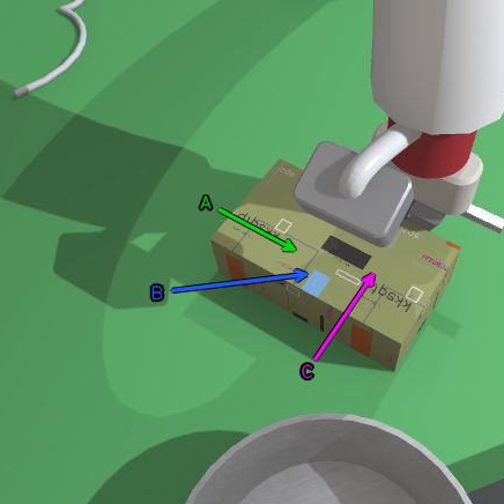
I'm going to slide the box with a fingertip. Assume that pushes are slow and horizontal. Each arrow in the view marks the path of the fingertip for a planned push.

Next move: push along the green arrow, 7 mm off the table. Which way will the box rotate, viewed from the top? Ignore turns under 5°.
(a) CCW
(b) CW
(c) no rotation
c
